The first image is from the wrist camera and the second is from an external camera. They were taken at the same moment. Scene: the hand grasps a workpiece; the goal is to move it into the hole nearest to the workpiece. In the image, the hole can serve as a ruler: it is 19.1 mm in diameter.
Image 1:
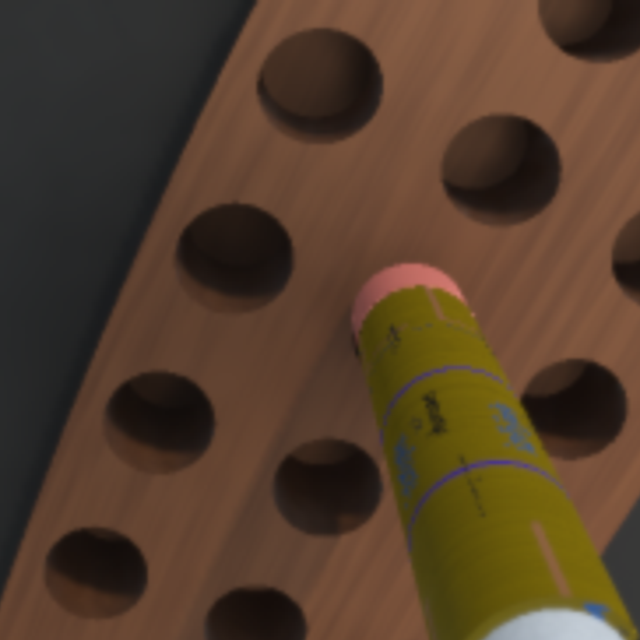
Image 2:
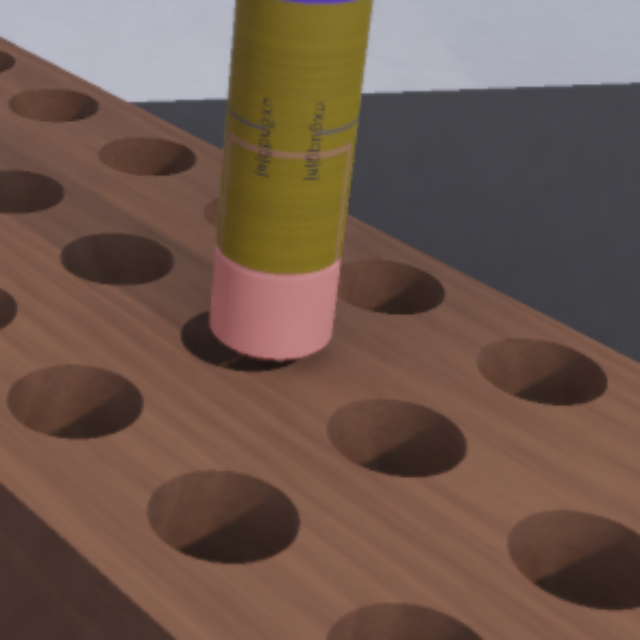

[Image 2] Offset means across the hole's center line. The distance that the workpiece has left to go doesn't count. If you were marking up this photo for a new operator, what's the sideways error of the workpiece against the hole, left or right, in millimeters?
Right, 3.9 mm
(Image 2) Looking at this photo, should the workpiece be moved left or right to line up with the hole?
It should be moved left.
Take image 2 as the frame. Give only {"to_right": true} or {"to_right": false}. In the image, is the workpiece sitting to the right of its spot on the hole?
{"to_right": true}
